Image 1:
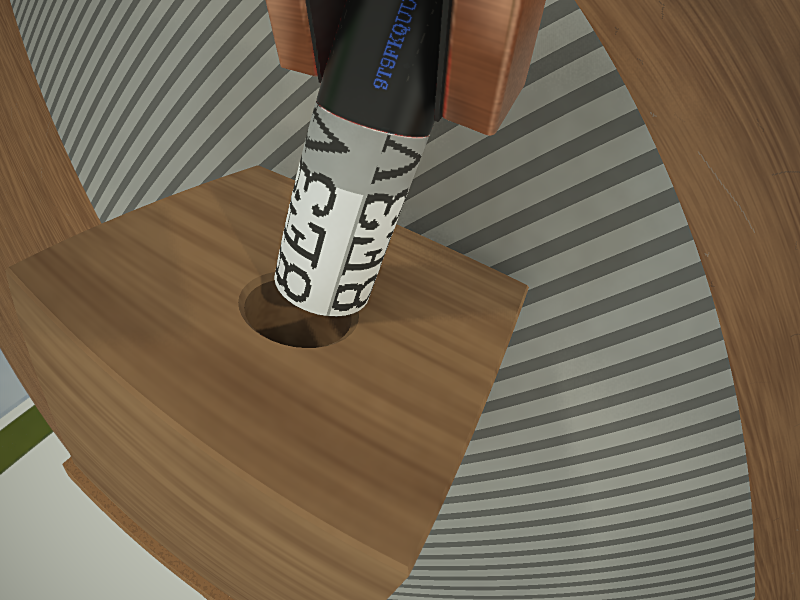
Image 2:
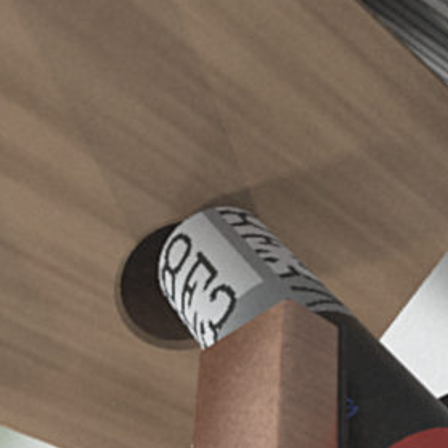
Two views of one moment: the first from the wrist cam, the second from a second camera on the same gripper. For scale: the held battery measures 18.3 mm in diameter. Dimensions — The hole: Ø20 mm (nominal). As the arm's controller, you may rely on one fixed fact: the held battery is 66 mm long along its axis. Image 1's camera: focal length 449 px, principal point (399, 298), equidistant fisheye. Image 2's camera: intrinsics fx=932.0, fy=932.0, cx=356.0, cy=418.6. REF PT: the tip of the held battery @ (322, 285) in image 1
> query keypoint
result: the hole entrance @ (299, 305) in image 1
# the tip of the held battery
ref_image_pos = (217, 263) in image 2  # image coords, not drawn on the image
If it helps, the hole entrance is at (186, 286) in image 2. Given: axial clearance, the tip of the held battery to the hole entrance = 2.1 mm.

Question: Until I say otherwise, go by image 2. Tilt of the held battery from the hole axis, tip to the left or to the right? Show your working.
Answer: Tip at (217, 263)
30 mm back along its center line: (299, 361)
If it were straight, that would be at (289, 356)
The difference has a component of 9.9 px to the right
At about 7.46 px/mm, that's 9.9 / 7.46 = 1.3 mm
Its tail end leans asin(1.3 / 30) = 2° that way, so its tip points to the left
Answer: left
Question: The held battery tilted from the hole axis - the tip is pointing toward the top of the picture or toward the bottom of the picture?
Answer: up
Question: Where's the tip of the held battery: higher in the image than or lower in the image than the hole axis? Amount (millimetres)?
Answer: higher, 3.8 mm
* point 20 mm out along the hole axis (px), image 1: (318, 206)
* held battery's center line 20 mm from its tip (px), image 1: (349, 190)
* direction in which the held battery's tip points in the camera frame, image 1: [-0.32, 0.77, 0.56]
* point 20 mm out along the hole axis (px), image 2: (228, 346)
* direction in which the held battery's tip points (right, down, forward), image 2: [-0.46, -0.54, 0.71]
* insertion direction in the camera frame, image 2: [-0.42, -0.52, 0.74]
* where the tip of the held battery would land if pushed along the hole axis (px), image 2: (213, 258)
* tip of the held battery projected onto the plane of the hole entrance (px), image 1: (320, 294)
